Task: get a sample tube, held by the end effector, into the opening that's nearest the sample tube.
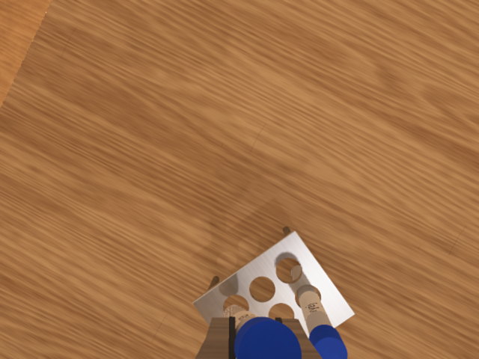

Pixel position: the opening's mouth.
x=236, y=307
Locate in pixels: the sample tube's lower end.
x=233, y=316
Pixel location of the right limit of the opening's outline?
x=248, y=310
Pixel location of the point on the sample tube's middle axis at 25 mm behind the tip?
x=237, y=320
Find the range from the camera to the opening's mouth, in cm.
20.5 cm
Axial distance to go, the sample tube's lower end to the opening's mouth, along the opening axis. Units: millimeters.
20.8 mm
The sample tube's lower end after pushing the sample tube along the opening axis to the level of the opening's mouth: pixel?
x=236, y=300
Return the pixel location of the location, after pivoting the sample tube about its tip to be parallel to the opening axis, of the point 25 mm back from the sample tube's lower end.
x=229, y=340
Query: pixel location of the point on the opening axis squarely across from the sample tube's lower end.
x=233, y=324
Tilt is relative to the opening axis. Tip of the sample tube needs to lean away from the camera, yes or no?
No
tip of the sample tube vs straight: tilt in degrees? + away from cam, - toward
+21°
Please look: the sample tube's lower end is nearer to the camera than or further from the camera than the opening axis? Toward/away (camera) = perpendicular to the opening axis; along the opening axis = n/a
Nearer
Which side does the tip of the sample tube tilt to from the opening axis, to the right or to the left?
Left
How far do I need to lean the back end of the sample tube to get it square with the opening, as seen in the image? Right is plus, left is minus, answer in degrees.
-5°
